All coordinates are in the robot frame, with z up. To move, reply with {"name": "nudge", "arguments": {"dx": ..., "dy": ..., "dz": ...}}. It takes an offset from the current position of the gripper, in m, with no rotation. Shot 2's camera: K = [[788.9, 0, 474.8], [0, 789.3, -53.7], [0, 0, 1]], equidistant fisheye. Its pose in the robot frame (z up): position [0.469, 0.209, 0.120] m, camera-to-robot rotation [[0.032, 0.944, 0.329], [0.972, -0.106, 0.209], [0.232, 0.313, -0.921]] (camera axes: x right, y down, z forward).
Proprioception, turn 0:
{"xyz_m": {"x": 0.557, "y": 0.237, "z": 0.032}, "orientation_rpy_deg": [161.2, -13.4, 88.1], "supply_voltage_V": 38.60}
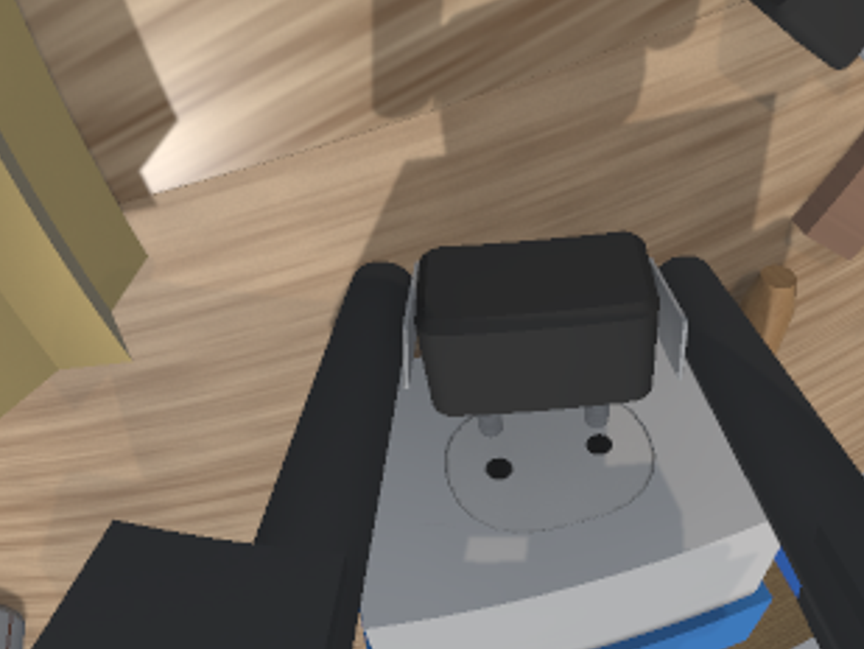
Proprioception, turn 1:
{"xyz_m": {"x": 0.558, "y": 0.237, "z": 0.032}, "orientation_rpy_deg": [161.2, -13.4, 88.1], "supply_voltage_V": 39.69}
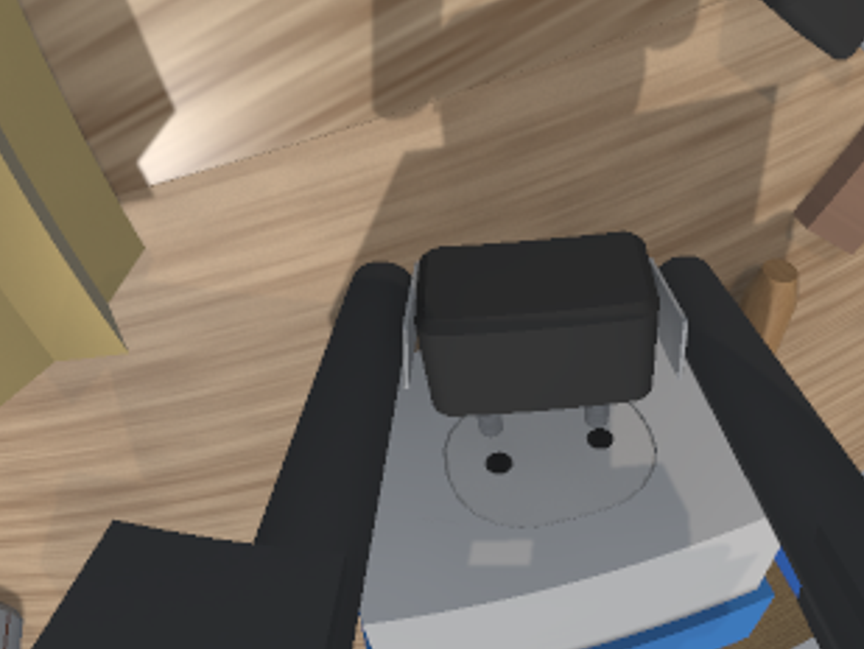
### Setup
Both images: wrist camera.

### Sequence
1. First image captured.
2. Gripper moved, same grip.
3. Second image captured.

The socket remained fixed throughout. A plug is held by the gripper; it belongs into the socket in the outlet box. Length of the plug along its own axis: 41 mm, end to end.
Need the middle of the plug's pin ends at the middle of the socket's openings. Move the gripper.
{"name": "nudge", "arguments": {"dx": 0.003, "dy": 0.000, "dz": 0.004}}
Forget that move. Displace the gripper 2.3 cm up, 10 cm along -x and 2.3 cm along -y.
{"name": "nudge", "arguments": {"dx": -0.100, "dy": -0.023, "dz": 0.023}}
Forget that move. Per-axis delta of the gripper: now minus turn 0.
{"x": 0.001, "y": 0.000, "z": 0.000}
